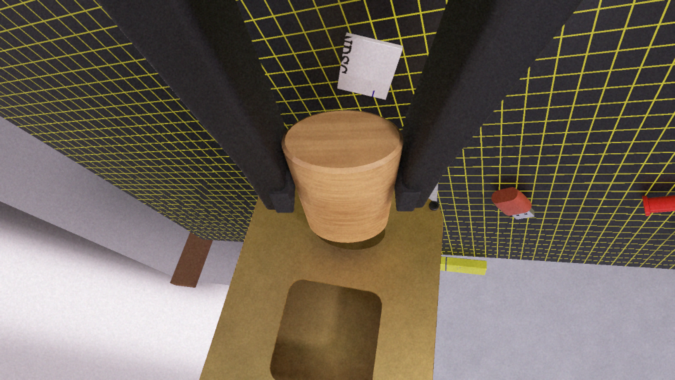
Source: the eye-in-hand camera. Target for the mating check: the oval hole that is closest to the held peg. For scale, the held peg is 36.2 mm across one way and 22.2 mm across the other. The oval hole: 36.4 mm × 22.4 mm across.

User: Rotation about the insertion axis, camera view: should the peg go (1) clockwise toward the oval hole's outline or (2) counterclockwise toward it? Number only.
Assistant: 1
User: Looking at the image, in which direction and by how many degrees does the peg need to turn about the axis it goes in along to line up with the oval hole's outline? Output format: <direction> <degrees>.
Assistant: clockwise 11
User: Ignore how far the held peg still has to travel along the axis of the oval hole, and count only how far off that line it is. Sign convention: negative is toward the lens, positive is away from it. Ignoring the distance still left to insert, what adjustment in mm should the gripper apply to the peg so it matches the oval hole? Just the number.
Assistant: 2
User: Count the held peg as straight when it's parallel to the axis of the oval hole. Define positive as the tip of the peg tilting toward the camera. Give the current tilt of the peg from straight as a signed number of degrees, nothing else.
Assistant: -2
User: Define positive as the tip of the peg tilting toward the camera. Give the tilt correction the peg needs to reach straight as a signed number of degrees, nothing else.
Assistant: 2
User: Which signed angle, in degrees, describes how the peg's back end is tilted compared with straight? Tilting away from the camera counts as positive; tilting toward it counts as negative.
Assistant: -2°
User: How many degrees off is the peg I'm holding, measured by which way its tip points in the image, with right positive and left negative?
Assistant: 2°
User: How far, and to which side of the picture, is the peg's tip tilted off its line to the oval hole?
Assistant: 2° to the right
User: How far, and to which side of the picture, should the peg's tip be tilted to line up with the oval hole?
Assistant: 2° to the left
